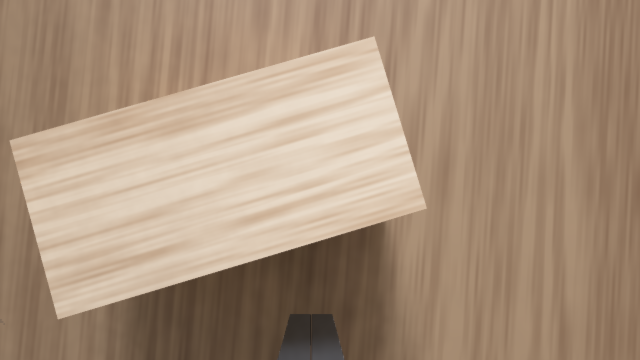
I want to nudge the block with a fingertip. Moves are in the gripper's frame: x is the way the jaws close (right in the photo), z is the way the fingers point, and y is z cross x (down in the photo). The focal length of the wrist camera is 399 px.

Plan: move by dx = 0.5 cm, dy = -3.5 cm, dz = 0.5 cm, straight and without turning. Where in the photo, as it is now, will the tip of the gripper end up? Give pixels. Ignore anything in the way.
(327, 218)

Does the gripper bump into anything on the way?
Yes.
